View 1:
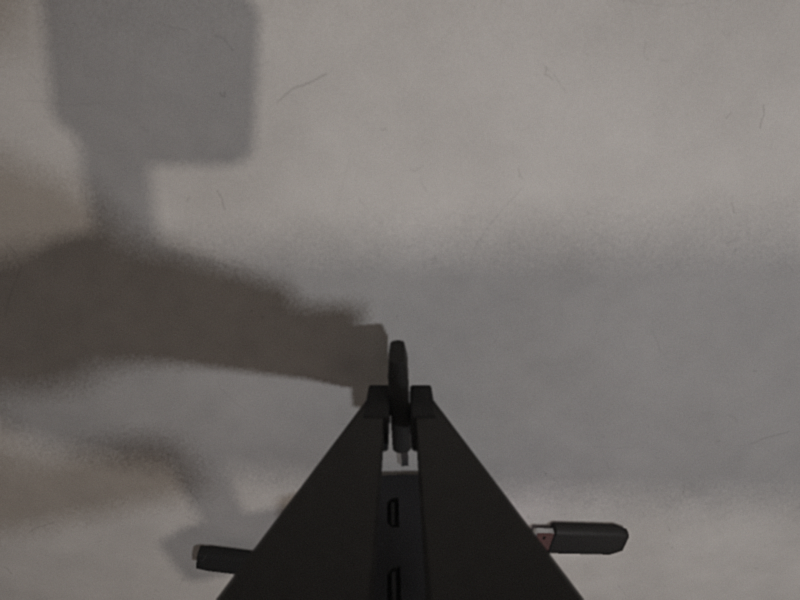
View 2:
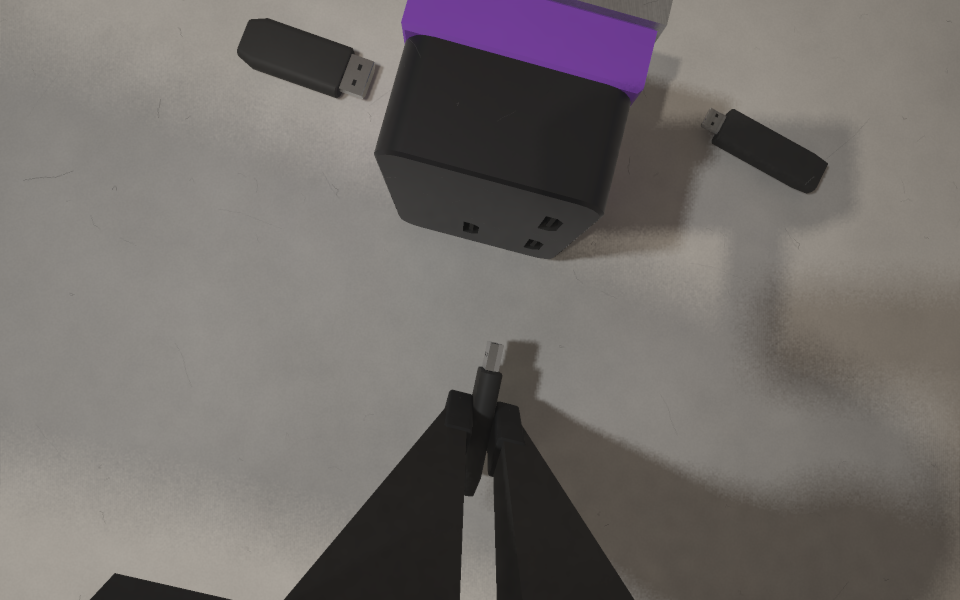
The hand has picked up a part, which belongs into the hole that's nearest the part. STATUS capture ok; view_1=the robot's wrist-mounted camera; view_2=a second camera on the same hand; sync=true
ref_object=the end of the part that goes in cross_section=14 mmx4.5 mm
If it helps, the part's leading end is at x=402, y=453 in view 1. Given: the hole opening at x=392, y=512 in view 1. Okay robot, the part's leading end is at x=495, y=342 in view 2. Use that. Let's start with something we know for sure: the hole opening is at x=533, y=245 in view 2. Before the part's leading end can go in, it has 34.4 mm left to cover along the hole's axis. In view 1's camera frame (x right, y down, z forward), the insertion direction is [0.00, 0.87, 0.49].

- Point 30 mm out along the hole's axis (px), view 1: x=392, y=462
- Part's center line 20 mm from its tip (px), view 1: x=400, y=413
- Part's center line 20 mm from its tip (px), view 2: x=483, y=403
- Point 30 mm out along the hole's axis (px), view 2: x=511, y=332
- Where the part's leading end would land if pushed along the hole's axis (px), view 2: x=521, y=242
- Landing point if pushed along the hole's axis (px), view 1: x=402, y=510

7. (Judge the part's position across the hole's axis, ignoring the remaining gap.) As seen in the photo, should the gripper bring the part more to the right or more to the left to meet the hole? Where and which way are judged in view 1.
It should bring it more to the left.

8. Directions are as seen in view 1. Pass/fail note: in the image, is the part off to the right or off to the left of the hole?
Off to the right

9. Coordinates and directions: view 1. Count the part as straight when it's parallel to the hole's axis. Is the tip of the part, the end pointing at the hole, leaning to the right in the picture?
Yes

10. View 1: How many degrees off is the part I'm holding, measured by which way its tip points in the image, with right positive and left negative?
2°

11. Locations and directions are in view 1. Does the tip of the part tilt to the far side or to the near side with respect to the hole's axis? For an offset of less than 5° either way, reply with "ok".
ok

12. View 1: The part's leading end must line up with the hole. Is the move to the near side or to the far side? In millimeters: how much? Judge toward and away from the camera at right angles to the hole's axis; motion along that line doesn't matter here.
Near side, 0.7 mm

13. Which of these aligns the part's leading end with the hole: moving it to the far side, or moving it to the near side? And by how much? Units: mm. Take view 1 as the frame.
Near side, 0.7 mm
